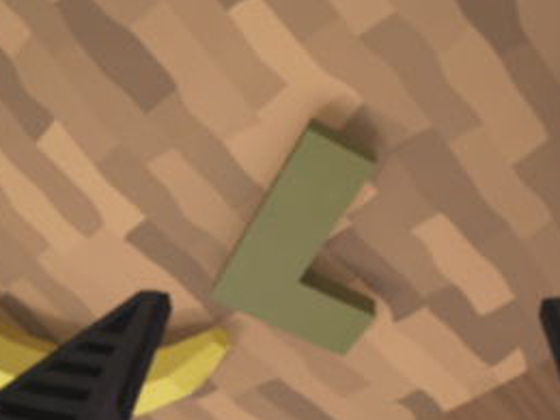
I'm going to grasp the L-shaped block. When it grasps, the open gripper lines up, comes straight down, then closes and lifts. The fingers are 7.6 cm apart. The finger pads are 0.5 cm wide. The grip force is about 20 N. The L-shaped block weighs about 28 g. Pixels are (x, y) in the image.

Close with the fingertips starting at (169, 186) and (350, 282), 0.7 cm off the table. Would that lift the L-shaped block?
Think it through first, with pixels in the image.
Way in: clear.
The fingers overlap it by 0.3 cm from their tips.
Width at the pads: 2.5 cm
Once gripped, the pads press on it head-on.
Weight: about 28 g
Center of mass: (298, 255), 1.0 cm horizontally from the middle of where it's gripped
The pads can hold that.
Answer: Yes
